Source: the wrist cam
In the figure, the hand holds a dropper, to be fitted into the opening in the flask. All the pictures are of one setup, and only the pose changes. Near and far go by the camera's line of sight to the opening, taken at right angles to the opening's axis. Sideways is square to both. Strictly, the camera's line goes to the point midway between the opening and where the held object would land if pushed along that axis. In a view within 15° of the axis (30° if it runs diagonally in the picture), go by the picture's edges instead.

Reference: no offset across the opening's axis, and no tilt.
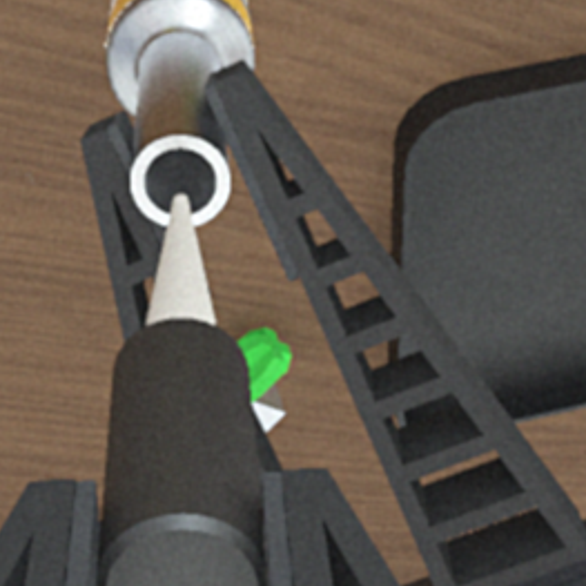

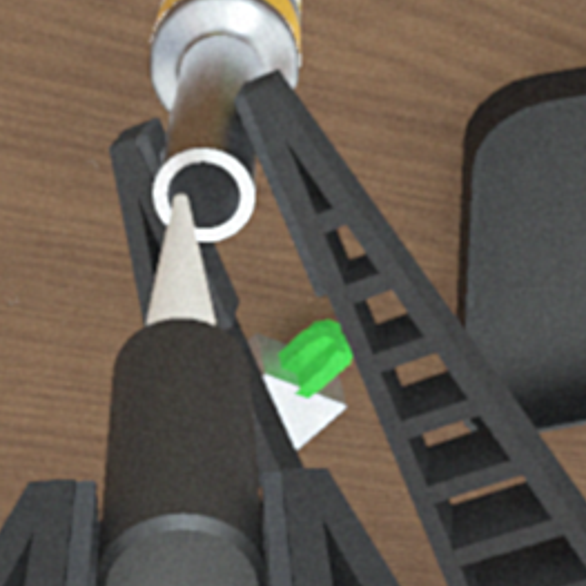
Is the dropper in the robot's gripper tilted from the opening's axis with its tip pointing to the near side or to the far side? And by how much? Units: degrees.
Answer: far side, 2°
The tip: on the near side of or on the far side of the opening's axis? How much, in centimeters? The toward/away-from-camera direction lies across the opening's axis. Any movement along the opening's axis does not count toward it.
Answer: 0.0 cm

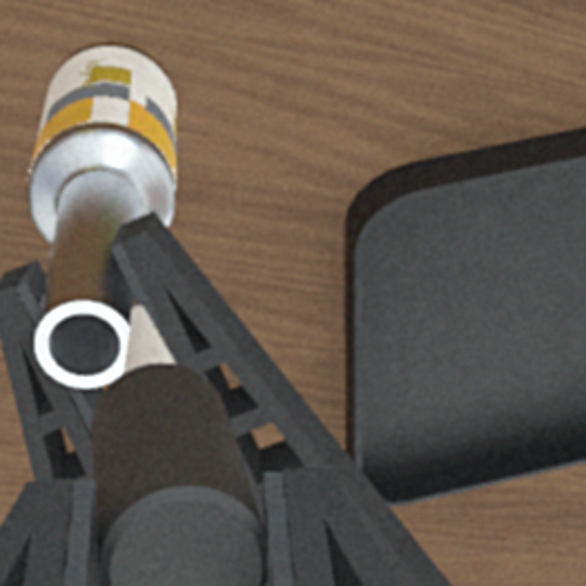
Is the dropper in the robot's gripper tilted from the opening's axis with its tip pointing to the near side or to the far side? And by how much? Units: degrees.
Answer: far side, 13°
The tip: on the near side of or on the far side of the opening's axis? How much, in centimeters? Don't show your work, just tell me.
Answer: near side, 0.7 cm

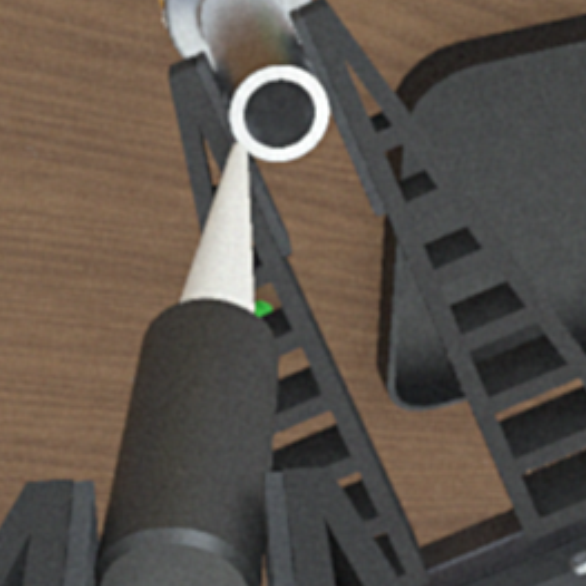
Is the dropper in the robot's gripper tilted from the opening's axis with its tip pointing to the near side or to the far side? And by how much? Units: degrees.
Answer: near side, 3°

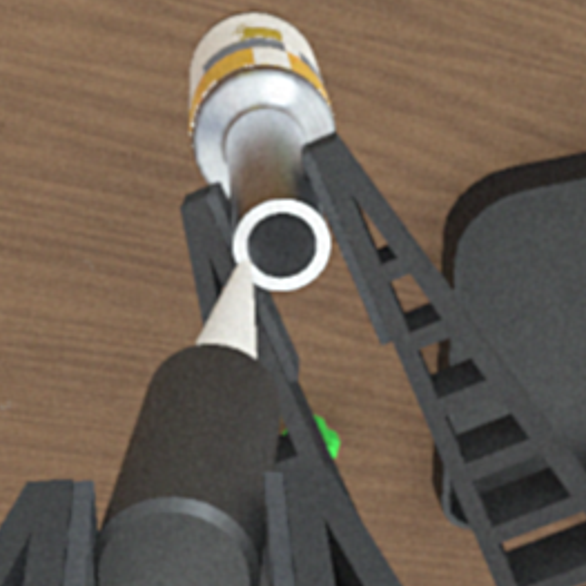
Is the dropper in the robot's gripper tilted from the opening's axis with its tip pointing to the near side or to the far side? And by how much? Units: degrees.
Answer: far side, 4°
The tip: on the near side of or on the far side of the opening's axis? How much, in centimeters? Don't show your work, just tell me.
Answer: near side, 0.1 cm

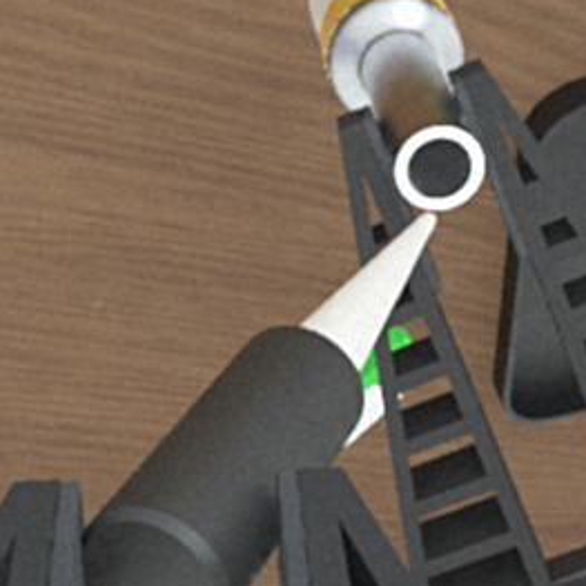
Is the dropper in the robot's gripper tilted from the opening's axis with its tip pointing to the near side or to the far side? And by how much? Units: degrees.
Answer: far side, 10°
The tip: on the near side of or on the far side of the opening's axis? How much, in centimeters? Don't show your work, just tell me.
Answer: near side, 1.0 cm
